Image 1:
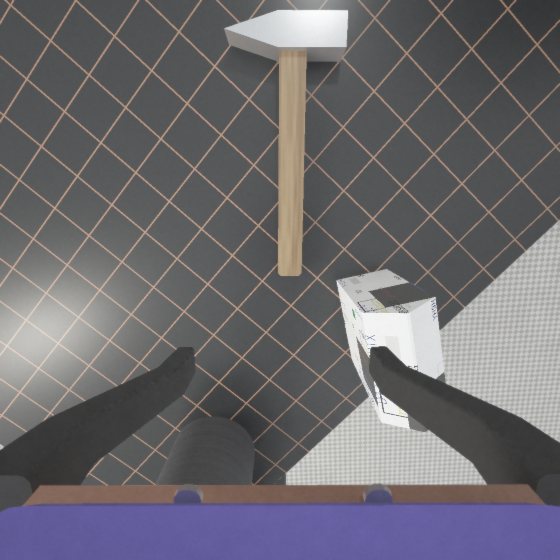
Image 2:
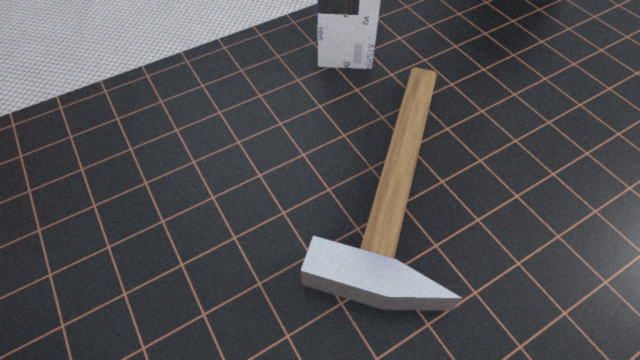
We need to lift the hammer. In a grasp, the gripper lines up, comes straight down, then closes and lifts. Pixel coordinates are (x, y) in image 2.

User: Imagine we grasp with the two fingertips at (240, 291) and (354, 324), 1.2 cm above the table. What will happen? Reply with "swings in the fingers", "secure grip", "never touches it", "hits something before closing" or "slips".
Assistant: never touches it
